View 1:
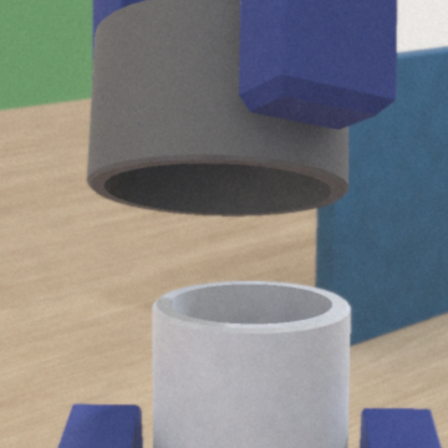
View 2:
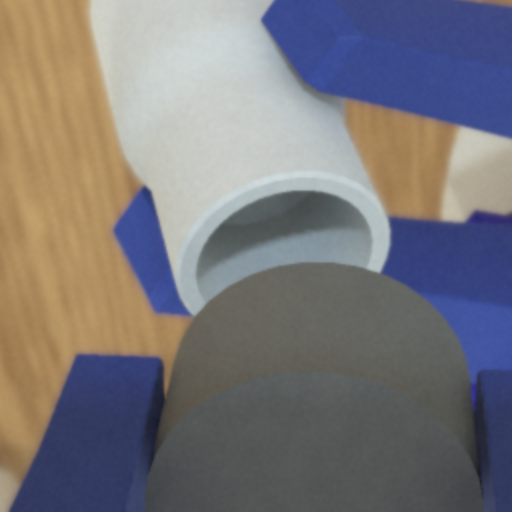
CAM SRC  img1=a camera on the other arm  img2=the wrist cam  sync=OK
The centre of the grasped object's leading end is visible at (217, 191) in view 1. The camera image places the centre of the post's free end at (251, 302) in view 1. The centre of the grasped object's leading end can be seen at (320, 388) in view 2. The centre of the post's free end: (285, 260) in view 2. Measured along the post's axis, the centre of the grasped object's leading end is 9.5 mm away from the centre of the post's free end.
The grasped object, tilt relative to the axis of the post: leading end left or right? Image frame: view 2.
Right
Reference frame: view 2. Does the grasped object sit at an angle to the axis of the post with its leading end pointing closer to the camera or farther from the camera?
Farther
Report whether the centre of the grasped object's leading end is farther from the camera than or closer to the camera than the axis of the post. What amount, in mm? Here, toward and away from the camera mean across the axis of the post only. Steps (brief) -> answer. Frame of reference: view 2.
View 2: leading end at (320, 388), post at (285, 260)
View 1: leading end at (217, 191), post at (251, 302)
Let g be the gap along the axis, d the offset away from view 2's camera, and s the offset to the right in view 2
s ≈ -0.7 mm
In view 2 it looks 9.0 mm out along the axis: 0.71 g + 0.7 d = 9.0
In view 1 it looks 8.7 mm out along the axis: 0.97 g - 0.18 d - 0.17 s = 8.7
Solving: g = 9.5 mm, d = 3.3 mm
So: Farther, 3.3 mm
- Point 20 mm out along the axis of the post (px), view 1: (252, 56)
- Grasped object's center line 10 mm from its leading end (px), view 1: (221, 70)
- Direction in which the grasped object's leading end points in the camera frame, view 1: [-0.02, 0.97, -0.24]
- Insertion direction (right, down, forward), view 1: [0.00, 0.99, 0.13]
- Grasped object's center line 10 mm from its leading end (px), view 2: (315, 486)
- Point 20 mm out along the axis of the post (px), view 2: (363, 479)
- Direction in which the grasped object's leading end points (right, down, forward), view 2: [0.03, -0.39, 0.92]
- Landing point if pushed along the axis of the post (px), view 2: (287, 293)
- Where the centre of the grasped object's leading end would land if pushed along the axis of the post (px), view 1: (217, 308)
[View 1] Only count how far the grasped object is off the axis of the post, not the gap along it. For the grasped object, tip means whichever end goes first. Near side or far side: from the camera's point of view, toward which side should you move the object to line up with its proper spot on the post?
Far side
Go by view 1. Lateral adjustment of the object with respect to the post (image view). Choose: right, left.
Right
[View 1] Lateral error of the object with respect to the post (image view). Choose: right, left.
Left
